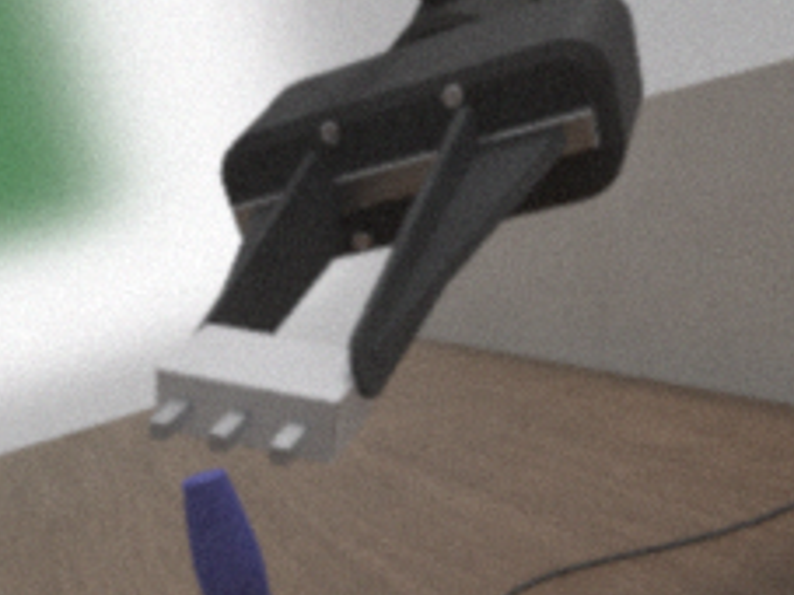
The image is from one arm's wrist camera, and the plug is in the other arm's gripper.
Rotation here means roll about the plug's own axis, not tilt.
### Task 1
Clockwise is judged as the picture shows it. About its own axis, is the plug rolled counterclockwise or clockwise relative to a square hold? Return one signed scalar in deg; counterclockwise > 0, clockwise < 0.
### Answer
-20
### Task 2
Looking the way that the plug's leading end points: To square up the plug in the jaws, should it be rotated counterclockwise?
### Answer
no
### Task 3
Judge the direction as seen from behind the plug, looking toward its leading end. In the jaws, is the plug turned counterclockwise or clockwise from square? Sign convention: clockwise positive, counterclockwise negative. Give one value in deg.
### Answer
-20
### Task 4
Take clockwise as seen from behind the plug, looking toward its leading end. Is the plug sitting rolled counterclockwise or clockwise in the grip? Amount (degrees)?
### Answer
counterclockwise, 20°
